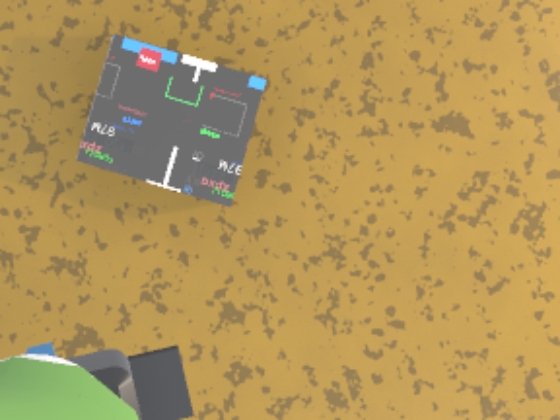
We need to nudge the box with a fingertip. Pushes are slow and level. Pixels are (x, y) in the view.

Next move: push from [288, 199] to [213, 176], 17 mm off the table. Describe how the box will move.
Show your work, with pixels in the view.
In the view, it goes mostly left.
The center of mass is at [169, 119].
The push's line passes below the center of mass.
Pushing left, below the center of mass, turns it clockwise.
Answer: It slides, and turns clockwise by about 10° (seen from above).
